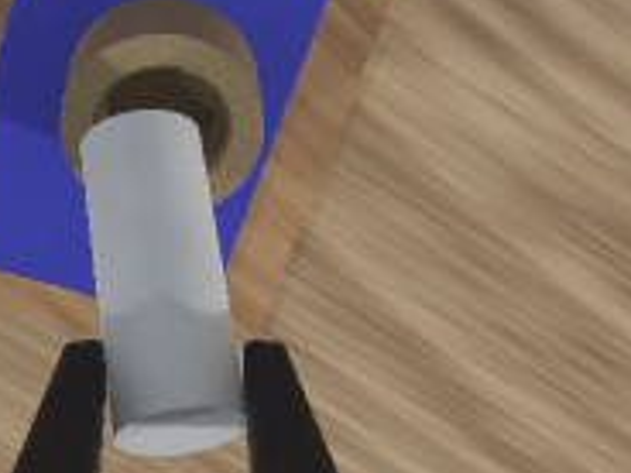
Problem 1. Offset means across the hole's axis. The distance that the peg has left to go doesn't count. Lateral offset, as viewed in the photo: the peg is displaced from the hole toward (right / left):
Left

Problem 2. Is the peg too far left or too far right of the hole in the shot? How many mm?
Left, 3.6 mm

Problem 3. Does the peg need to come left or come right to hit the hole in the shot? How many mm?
Right, 3.6 mm

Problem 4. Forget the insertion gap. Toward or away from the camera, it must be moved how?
Away from the camera

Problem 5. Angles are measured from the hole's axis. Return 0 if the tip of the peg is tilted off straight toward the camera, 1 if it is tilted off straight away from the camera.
0

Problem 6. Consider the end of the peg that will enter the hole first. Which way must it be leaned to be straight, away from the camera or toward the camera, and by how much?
Away from the camera, 33.2°

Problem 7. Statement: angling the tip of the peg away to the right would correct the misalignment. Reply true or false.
true

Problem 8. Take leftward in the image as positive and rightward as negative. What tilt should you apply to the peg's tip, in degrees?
-9.1°
